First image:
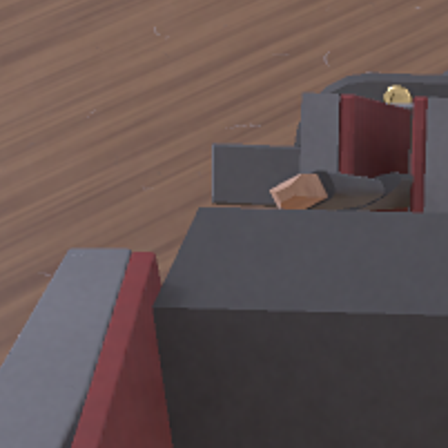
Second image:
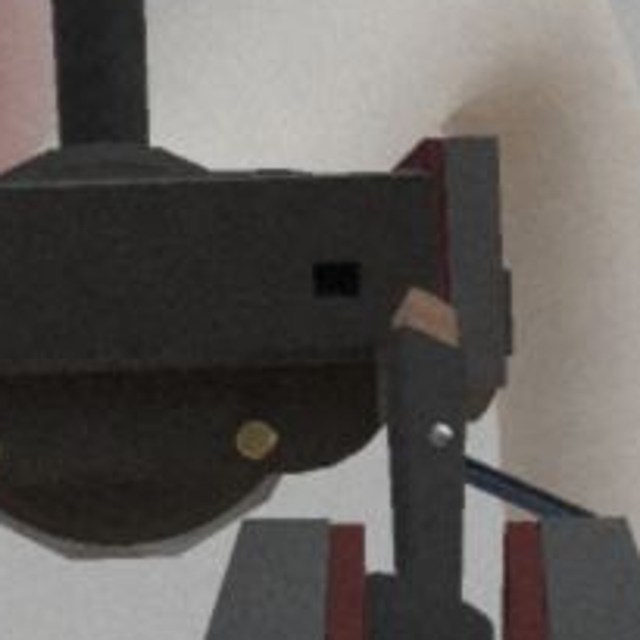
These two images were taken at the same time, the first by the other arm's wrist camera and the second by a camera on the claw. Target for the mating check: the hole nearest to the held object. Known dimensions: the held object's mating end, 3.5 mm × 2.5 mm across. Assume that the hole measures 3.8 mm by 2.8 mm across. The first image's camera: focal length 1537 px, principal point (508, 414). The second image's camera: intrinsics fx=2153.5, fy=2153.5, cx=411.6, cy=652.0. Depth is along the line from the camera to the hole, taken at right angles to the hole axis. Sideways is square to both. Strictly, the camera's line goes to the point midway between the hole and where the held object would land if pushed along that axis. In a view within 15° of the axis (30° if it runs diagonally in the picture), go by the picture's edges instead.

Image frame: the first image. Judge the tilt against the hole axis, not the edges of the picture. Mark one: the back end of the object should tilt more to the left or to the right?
left

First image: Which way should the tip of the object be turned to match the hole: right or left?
Right

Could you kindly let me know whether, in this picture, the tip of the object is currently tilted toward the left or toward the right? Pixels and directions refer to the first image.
The tip is tilted toward the left.

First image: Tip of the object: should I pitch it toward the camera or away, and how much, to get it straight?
Away, 22°

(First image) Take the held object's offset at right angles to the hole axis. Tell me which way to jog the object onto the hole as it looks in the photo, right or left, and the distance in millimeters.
Right, 4.6 millimeters

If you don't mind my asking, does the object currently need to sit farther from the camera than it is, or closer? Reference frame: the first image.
closer

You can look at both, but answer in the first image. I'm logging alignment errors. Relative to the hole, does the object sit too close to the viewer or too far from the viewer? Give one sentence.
It sits too far from the viewer.

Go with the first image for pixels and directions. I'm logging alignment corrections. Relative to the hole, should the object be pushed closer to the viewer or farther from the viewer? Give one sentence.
It should be pushed closer to the viewer.
